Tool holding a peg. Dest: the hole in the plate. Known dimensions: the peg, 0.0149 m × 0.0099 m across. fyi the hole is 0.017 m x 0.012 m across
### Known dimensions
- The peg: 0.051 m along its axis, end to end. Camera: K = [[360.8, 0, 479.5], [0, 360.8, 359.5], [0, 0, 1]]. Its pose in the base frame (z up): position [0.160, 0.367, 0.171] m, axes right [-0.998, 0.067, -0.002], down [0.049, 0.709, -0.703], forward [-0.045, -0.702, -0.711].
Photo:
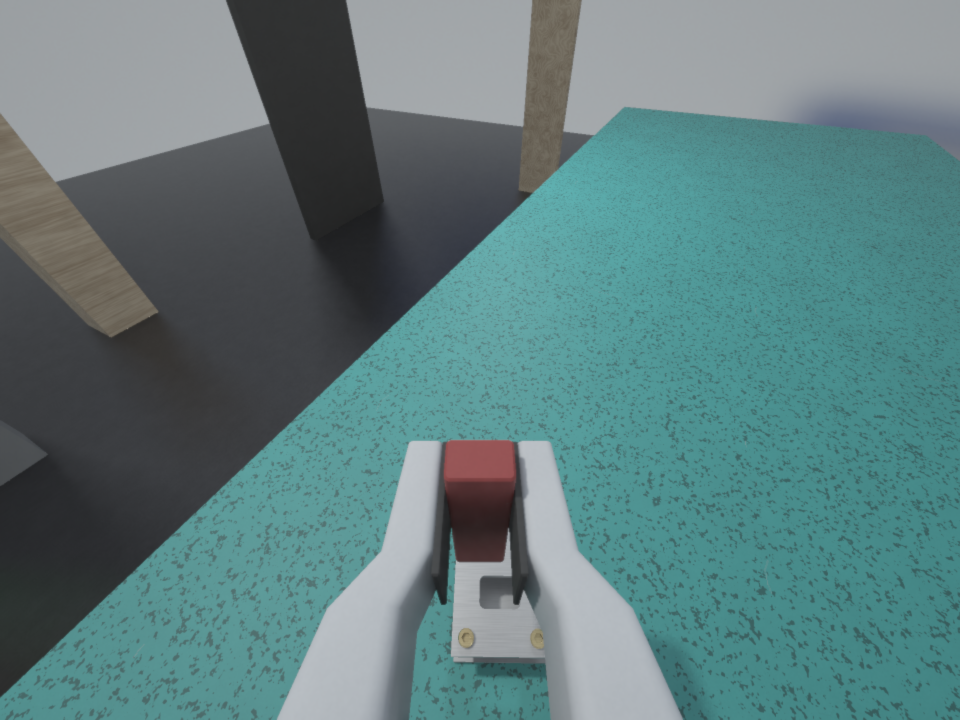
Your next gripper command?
Shift the peg 8.1 mm to the right and 0.9 mm toward the bottom of the picture. Then push it straight in.
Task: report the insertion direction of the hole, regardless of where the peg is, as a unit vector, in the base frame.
[0.00, 0.00, -1.00]
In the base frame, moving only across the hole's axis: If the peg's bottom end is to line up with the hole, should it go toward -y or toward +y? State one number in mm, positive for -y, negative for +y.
-1.4
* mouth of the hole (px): (499, 591)
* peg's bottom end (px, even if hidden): (480, 545)
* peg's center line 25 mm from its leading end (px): (480, 511)
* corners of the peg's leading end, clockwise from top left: (458, 530), (501, 530), (503, 561), (456, 561)
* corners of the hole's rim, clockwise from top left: (479, 575), (519, 575), (521, 609), (479, 608)
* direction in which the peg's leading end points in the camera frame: [0.00, 0.72, 0.70]
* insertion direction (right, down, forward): [0.00, 0.70, 0.71]
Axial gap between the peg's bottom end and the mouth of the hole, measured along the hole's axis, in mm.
Unclear when looking along the axis: roughly 47 to 66 mm. A look from the side would settle it.
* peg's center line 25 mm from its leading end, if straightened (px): (479, 513)
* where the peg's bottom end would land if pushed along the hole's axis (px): (480, 589)
